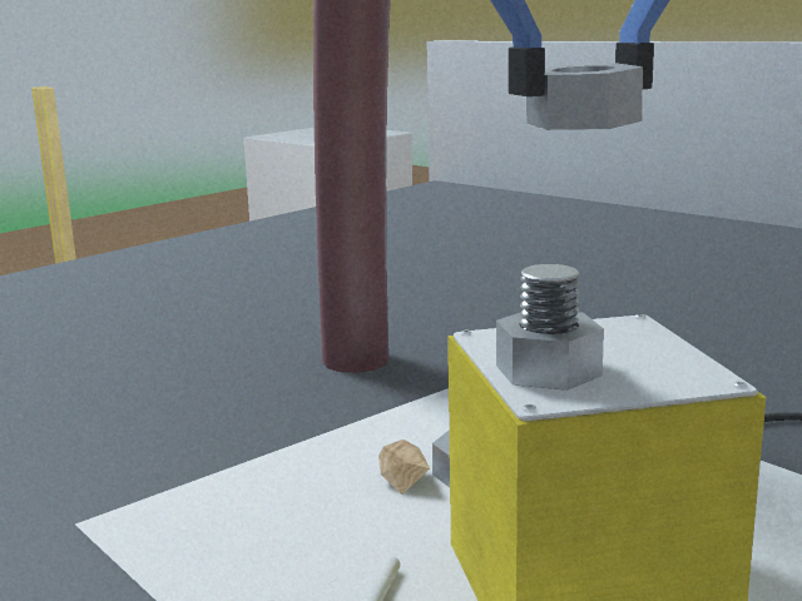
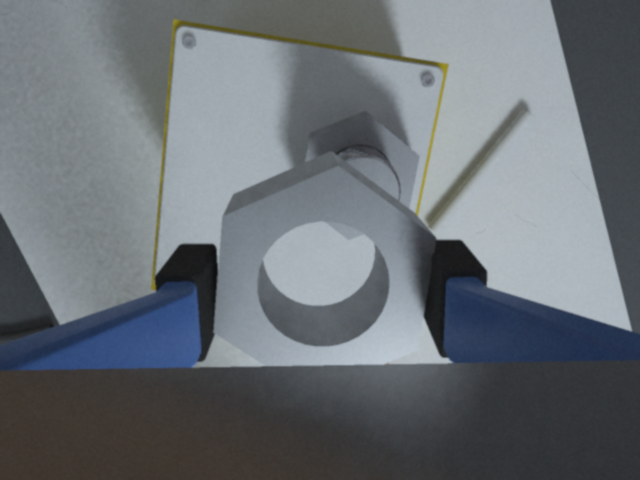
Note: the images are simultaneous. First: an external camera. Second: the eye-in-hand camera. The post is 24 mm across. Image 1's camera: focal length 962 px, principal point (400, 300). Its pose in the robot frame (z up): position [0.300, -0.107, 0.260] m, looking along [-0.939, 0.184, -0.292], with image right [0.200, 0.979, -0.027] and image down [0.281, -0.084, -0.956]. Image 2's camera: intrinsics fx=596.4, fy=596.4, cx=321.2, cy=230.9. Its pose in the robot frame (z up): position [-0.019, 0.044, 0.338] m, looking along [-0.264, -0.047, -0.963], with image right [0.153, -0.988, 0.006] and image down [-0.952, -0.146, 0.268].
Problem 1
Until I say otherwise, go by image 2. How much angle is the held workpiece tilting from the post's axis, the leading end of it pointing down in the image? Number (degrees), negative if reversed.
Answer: +1

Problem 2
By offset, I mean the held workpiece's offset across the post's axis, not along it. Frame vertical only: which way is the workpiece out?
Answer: Toward the bottom

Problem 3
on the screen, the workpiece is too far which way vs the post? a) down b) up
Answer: a

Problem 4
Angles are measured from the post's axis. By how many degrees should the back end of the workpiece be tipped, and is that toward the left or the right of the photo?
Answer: 2°, toward the left.
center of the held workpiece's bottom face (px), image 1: (583, 122)
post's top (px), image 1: (550, 270)
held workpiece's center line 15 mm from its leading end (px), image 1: (583, 83)
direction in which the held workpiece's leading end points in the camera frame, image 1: [0.06, 0.95, 0.31]
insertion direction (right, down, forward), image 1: [0.03, 0.96, 0.29]
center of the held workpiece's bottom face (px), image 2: (319, 253)
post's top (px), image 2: (363, 193)
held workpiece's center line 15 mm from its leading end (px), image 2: (322, 276)
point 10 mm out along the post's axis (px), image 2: (366, 200)
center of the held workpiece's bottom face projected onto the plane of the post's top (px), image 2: (318, 196)
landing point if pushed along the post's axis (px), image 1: (579, 266)

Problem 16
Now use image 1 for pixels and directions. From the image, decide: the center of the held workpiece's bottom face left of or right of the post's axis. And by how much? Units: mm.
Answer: 11.6 mm right

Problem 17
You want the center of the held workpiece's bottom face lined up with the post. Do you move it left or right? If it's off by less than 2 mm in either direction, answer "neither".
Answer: left
